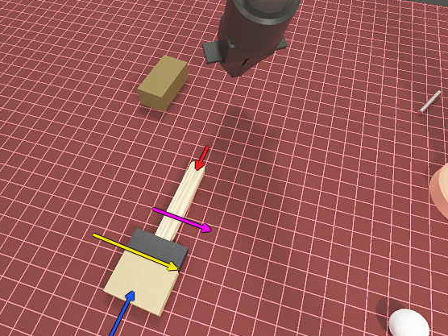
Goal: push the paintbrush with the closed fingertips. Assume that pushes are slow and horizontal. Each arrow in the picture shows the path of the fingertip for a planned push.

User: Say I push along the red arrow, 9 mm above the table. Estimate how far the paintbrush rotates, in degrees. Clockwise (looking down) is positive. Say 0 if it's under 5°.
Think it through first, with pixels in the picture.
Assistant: The push goes from [207, 147] to [197, 168].
In the picture, it goes mostly down.
The center of mass is at [160, 244].
The push's line passes through the center of mass.
Pushing down, through the center of mass, slides it with almost no turn.
Answer: 0
